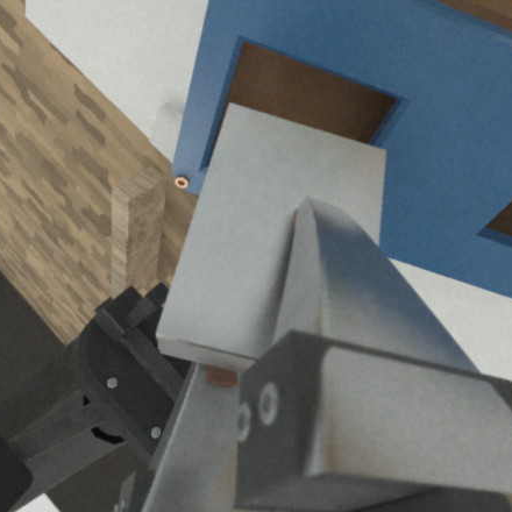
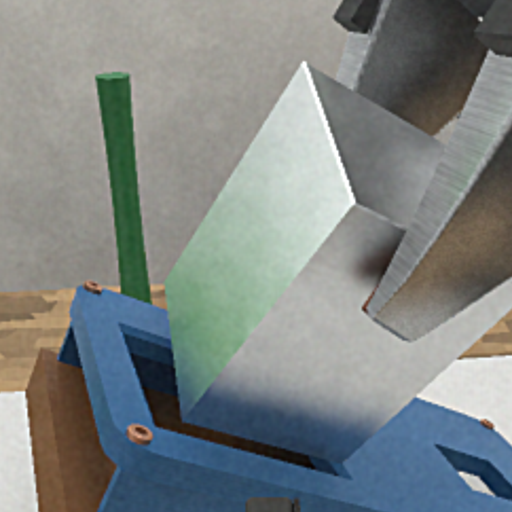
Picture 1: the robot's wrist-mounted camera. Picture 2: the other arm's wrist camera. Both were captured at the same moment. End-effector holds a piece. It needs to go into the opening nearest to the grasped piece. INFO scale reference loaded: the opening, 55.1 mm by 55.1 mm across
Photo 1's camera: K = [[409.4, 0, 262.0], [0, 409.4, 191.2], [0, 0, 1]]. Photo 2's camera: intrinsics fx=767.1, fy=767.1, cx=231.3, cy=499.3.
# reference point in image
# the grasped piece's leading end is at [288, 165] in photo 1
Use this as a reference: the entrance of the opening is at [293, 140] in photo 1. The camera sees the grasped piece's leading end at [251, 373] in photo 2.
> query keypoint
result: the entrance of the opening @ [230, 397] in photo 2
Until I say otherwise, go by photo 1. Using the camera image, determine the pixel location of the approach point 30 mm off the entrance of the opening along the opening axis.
[285, 195]
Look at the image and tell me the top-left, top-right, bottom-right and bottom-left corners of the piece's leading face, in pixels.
[229, 101], [386, 149], [329, 211], [213, 177]
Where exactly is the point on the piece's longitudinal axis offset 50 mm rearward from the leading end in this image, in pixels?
[257, 307]
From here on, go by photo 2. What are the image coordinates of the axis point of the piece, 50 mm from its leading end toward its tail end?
[367, 234]
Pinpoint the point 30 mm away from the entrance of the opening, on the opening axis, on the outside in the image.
[278, 302]
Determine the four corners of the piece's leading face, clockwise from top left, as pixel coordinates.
[163, 283], [306, 335], [340, 465], [181, 422]
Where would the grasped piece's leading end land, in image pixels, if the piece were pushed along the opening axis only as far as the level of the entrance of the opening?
[235, 405]
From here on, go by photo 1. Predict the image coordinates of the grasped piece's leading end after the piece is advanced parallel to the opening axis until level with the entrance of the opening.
[290, 148]
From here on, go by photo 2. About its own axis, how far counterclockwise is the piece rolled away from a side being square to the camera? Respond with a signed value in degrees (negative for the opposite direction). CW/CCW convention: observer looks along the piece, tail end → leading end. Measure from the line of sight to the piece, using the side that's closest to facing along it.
36
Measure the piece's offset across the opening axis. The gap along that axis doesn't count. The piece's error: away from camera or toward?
Toward the camera.
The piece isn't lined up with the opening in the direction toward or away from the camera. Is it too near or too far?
Too near
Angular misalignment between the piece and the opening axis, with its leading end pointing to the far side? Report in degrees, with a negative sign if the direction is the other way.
17
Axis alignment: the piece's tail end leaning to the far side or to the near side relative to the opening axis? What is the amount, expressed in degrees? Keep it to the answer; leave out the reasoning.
Near side, 17°
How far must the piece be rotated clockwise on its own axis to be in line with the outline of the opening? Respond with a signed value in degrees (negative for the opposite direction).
3
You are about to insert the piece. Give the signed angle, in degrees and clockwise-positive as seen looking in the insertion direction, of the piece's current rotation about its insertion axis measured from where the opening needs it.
-3°
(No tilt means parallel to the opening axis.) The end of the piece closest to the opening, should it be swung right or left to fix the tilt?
It should be swung right.
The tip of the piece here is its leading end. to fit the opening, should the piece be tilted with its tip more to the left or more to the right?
right
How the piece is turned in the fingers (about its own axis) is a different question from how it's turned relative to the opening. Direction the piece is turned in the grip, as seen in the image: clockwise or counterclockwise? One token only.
counterclockwise
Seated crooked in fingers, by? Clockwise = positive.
-11°
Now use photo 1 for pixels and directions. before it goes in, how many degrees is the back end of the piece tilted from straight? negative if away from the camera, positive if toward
-20°
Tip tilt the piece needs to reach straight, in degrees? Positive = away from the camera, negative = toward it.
+20°
